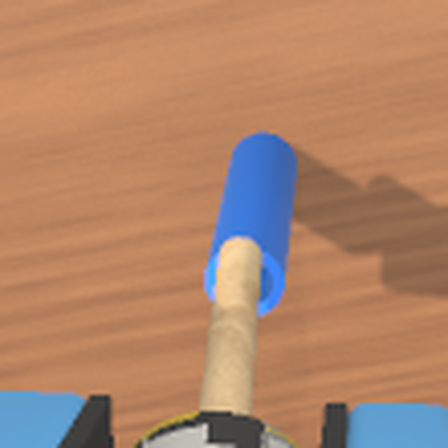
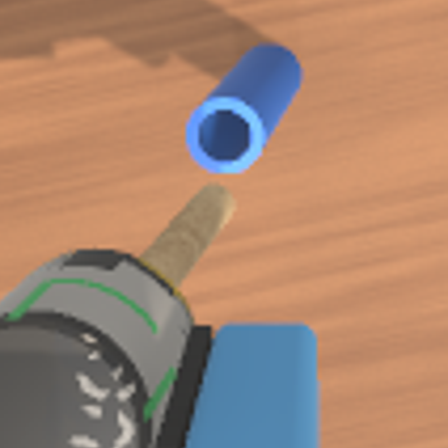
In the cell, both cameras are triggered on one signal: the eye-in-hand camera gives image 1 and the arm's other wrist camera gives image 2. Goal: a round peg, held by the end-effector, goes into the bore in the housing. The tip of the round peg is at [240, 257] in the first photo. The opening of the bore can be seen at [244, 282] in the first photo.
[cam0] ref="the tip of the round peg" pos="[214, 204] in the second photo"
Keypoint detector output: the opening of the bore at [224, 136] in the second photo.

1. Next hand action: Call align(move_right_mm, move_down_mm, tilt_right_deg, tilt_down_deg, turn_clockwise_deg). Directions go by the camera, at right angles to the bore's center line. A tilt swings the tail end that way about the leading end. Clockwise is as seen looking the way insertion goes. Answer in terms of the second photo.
align(0.2, -6.3, 2, 1, 0)
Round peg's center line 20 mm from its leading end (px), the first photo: [231, 347]
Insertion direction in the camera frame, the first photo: [0.00, -0.53, 0.85]
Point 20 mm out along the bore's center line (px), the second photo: [191, 181]
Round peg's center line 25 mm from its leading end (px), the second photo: [159, 272]
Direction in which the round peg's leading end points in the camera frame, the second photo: [0.05, -0.11, 0.99]
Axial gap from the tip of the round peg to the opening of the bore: 7 mm
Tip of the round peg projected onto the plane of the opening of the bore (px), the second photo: [224, 187]
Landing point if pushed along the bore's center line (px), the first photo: [245, 231]
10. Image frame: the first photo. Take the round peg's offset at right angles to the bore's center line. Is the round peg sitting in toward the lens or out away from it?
in
